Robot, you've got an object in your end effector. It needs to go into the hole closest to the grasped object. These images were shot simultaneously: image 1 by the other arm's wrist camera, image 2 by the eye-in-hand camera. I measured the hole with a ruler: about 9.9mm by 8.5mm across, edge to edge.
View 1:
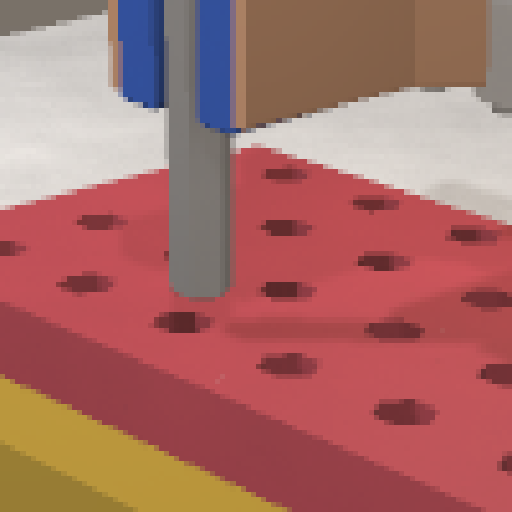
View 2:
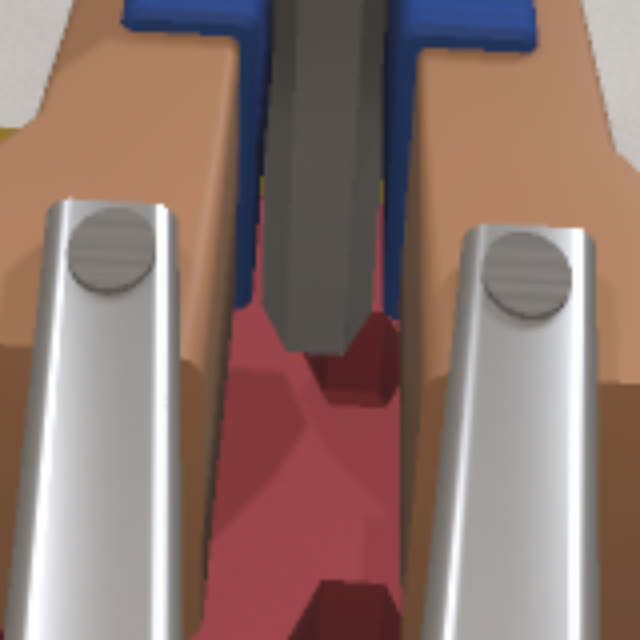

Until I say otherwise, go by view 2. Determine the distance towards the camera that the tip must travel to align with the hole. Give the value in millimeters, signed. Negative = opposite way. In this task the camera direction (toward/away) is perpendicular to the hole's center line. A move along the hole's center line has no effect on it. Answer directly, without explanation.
-0.4
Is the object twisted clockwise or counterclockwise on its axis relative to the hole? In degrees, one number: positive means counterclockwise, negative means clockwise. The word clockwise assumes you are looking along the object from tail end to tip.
0
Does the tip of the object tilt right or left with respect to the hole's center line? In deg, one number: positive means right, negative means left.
1
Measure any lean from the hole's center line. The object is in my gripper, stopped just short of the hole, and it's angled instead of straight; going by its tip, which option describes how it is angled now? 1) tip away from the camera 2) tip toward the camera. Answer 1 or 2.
2
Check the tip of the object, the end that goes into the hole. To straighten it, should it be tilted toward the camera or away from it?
Away from it
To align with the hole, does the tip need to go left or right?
Right
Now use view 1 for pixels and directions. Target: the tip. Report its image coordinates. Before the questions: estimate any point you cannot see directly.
[202, 290]
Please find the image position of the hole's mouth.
[183, 322]
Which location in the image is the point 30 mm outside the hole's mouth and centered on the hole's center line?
[183, 131]
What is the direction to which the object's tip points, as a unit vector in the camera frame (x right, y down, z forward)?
[0.02, 0.88, 0.47]
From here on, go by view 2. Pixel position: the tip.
[316, 311]
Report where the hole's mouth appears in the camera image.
[358, 357]
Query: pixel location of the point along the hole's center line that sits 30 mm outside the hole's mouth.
[379, 119]
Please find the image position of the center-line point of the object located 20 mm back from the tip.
[324, 142]
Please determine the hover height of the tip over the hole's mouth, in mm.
6.2
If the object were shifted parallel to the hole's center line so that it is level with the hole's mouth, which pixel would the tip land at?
[313, 357]
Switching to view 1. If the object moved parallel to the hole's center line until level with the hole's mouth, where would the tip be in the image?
[201, 328]
